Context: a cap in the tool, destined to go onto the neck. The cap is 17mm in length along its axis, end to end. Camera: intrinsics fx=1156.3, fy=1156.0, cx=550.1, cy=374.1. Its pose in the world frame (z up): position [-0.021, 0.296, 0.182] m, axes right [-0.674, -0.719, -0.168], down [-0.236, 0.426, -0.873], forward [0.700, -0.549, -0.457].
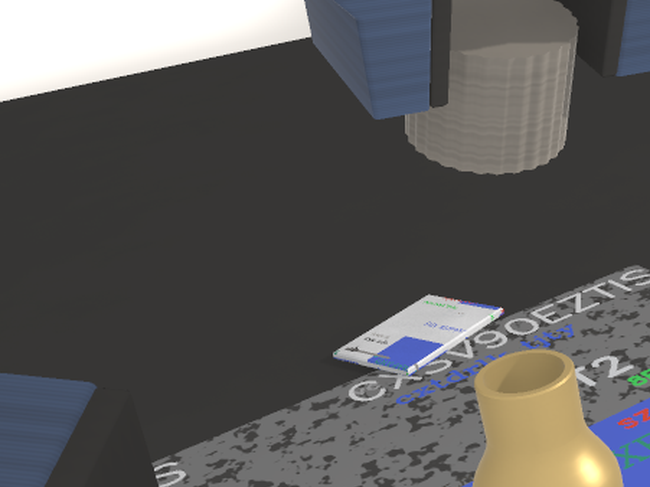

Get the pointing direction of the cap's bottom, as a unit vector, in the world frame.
[0.35, 0.02, -0.94]
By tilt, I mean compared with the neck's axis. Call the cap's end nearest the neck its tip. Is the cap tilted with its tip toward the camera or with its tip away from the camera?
It's tilted 16° with its tip away from the camera.
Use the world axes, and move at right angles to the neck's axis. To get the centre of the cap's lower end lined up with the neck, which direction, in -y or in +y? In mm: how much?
-y, 5.1 mm
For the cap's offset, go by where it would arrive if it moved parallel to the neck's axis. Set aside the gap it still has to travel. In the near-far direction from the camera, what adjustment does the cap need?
Move it farther from the camera.
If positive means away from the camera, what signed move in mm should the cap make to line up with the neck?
+10.6 mm
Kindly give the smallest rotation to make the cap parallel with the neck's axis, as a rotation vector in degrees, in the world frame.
[-1, 20, 0]
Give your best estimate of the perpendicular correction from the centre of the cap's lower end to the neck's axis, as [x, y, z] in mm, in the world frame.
[9.5, -5.1, 0.0]
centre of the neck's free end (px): (523, 372)
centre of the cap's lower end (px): (485, 131)
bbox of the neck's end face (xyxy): [473, 348, 573, 397]
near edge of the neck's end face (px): (528, 395)
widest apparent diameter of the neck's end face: 102 px
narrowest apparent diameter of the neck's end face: 46 px
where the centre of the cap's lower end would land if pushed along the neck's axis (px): (539, 400)
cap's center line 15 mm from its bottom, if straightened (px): (463, 22)
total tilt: 20°
